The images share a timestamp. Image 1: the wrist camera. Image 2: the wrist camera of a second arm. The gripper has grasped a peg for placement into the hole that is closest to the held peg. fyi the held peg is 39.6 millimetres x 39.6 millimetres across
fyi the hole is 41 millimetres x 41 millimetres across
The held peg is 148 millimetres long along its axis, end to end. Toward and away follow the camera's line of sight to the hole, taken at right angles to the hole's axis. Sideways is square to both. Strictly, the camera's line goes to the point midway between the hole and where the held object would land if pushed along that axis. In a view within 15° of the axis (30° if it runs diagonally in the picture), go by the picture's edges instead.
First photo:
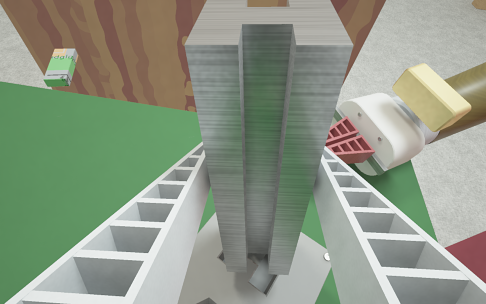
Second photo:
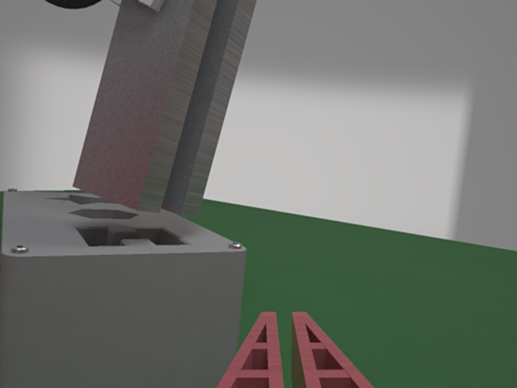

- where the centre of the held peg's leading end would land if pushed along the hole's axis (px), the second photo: [135, 235]
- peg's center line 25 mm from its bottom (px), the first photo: [258, 226]
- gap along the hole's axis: 14.8 mm
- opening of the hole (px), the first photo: [257, 251]
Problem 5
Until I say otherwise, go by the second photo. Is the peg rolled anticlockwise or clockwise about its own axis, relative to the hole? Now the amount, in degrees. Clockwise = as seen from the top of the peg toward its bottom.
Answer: anticlockwise, 31°
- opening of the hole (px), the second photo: [131, 235]
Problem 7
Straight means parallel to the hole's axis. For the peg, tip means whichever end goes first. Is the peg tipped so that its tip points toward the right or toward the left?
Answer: Its tip points toward the left.
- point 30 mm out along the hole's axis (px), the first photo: [264, 238]
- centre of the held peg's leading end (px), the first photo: [258, 243]
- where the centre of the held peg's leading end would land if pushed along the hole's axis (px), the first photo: [255, 250]
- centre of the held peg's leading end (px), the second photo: [137, 202]
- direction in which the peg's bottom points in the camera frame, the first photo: [0.03, 0.69, 0.72]
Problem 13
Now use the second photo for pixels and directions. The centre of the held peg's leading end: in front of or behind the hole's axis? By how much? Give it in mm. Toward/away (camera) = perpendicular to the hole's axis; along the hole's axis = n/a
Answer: behind, 0.6 mm
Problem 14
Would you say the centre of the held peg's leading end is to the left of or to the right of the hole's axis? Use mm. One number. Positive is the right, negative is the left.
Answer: +1.7
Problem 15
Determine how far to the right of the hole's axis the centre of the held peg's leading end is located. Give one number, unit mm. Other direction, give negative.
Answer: +1.7
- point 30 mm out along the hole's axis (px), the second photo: [135, 168]
